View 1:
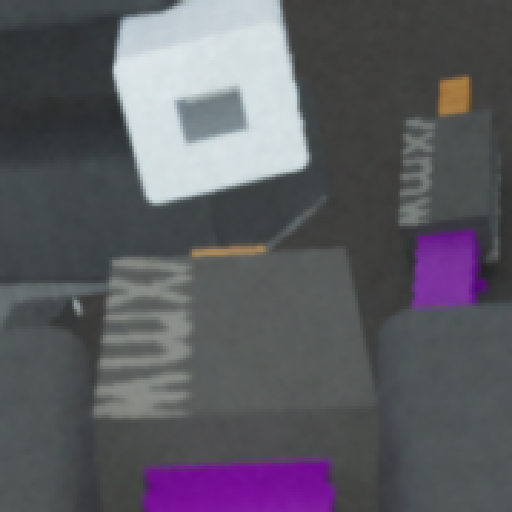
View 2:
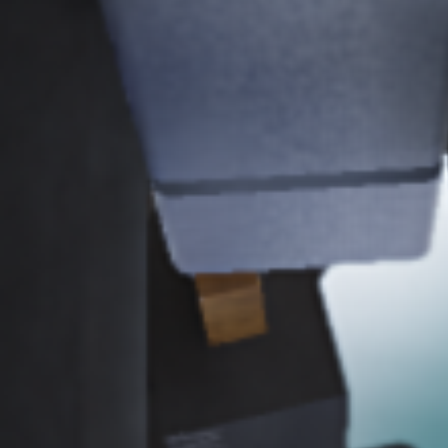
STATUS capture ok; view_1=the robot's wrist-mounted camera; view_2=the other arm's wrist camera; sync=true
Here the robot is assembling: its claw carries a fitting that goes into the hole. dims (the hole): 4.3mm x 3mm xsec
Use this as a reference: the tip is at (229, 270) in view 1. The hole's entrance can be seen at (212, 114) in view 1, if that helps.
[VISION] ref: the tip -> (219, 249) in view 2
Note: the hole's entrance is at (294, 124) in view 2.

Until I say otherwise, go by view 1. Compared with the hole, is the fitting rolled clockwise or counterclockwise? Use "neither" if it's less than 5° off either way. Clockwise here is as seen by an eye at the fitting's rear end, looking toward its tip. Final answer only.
clockwise
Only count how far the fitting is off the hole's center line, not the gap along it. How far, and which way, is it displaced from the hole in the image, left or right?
1 mm right
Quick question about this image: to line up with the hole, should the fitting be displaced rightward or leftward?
It should be displaced leftward.
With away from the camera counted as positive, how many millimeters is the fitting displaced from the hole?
4 mm
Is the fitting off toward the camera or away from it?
away
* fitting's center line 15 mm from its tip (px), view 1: (233, 376)
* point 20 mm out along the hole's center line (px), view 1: (214, 214)
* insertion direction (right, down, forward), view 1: [0.02, -0.54, 0.84]
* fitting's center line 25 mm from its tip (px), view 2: (240, 357)
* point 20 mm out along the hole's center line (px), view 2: (302, 249)
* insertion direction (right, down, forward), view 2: [-0.04, -0.26, -0.96]
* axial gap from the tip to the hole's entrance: 19 mm
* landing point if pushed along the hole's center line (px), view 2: (196, 129)
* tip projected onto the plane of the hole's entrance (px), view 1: (224, 169)
